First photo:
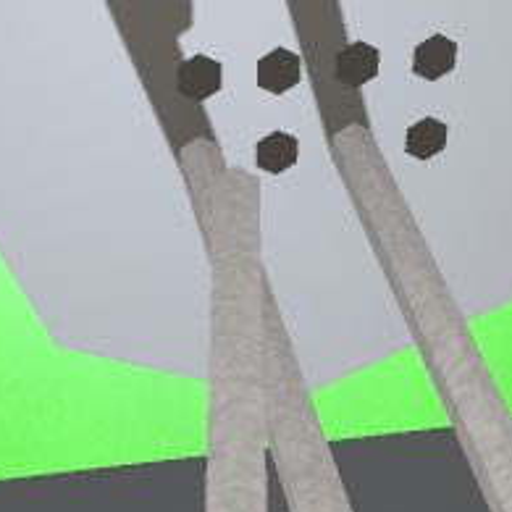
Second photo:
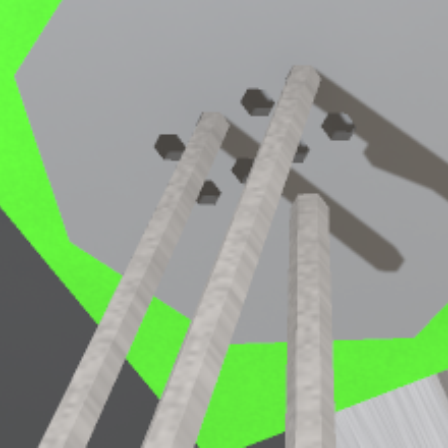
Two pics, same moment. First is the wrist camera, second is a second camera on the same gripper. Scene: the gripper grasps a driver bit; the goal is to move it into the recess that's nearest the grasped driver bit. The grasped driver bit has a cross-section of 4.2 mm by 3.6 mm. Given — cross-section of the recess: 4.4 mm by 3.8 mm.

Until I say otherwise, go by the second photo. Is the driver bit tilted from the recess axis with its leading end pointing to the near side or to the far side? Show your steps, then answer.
Leading end at (309, 206)
30 mm back along its center line: (310, 408)
If it were straight, that would be at (244, 419)
The difference has a component of 26.1 px to the near side
At about 8.61 px/mm, that's 26.1 / 8.61 = 3.0 mm
Its rear end leans asin(3.0 / 30) = 6° that way, so its leading end points to the far side
Answer: far side
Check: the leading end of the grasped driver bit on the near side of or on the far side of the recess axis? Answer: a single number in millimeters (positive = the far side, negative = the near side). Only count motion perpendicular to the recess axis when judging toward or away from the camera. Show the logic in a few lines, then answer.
The second photo: leading end at (309, 206), recess at (338, 126)
The first photo: leading end at (236, 188), recess at (199, 78)
Let g be the gap along the axis, d the offset away from the second photo's camera, and s the offset to the right in the second photo
s ≈ -0.6 mm
In the second photo it looks 9.1 mm out along the axis: 0.57 g + 0.82 d = 9.1
In the first photo it looks 8.6 mm out along the axis: 0.47 g - 0.35 d - 0.81 s = 8.6
Solving: g = 16.8 mm, d = -0.6 mm
Answer: -0.6
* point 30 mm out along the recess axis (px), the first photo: (270, 271)
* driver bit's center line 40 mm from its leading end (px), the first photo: (236, 498)
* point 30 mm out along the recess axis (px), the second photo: (288, 294)
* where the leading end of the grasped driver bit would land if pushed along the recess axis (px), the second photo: (335, 121)
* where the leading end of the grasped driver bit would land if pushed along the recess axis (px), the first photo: (199, 87)
